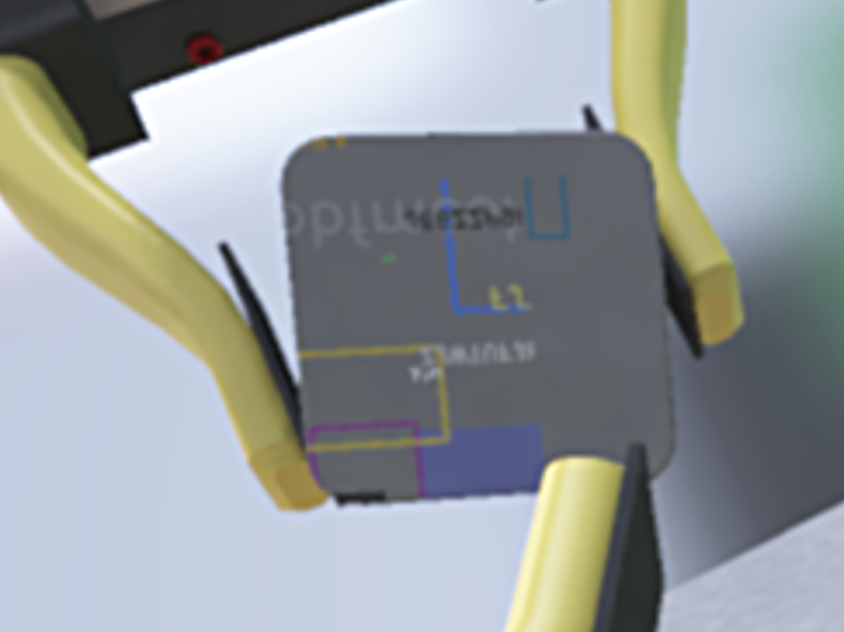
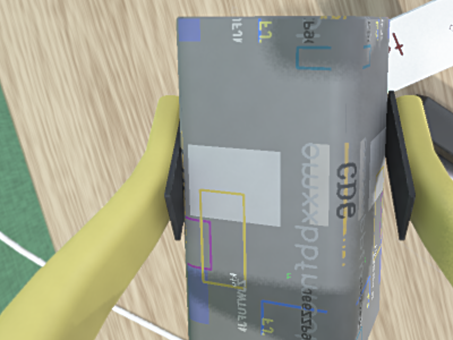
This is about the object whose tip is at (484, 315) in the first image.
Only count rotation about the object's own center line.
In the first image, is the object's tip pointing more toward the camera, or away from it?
toward
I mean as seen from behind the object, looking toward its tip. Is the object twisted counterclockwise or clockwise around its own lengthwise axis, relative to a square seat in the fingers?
counterclockwise
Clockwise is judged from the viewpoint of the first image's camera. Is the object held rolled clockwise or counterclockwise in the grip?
clockwise
